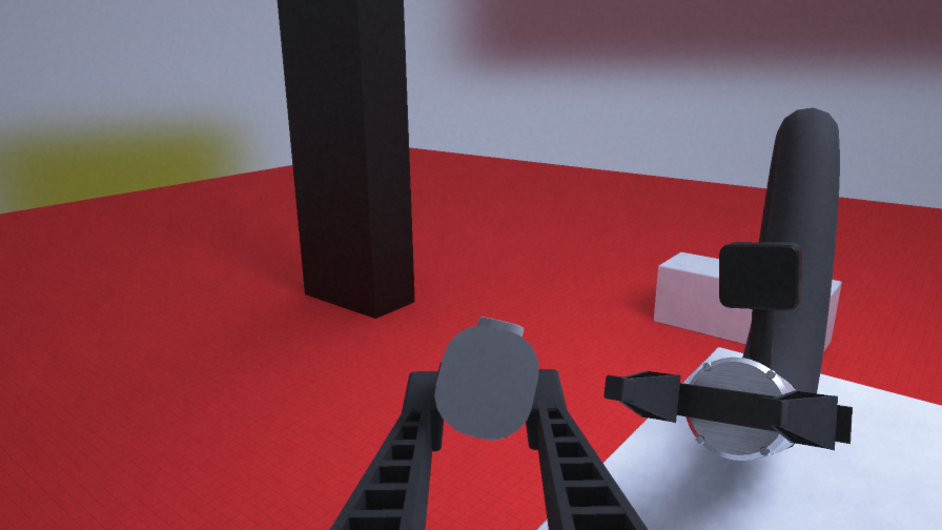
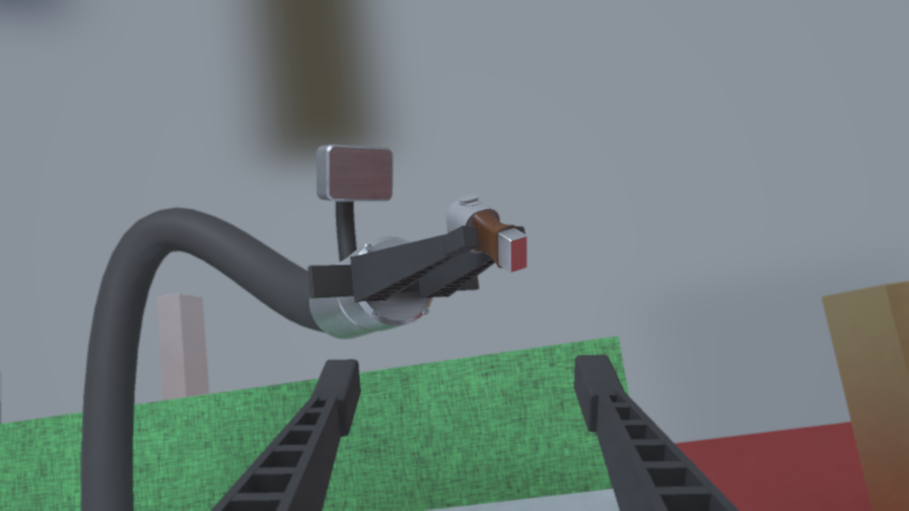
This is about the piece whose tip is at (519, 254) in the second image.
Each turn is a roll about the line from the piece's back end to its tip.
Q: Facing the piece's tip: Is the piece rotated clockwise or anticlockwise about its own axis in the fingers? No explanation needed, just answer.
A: anticlockwise

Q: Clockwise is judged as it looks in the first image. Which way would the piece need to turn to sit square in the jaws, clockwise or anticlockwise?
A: anticlockwise

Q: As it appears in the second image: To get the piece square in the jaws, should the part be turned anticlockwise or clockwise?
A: clockwise

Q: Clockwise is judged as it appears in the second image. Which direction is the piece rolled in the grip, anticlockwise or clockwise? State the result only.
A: anticlockwise
